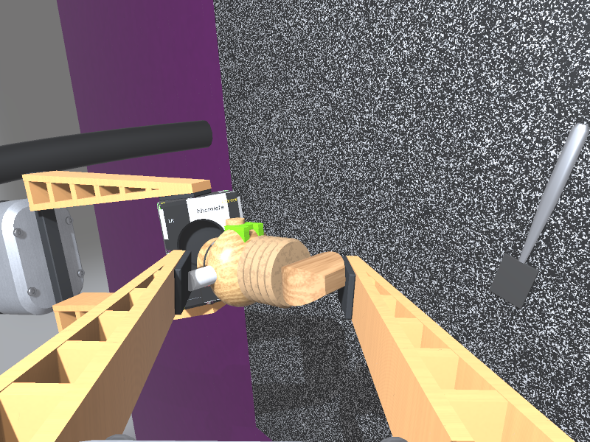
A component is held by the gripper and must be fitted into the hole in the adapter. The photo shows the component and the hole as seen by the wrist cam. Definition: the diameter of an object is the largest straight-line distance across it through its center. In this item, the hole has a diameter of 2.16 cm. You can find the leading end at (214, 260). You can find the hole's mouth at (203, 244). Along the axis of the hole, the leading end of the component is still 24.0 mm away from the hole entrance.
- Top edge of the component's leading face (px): (214, 238)
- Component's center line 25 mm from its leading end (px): (258, 268)
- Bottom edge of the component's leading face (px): (215, 282)
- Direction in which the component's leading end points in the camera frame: [-0.78, -0.06, 0.63]
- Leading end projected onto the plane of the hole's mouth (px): (206, 251)
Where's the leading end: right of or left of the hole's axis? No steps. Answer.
Right
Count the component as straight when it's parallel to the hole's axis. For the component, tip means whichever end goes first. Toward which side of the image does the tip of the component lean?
Left
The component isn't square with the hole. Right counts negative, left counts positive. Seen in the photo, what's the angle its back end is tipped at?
-32°
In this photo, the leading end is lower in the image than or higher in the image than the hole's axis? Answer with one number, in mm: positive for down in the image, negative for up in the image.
+3.4
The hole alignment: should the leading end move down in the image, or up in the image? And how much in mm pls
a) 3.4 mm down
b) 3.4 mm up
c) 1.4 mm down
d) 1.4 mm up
b
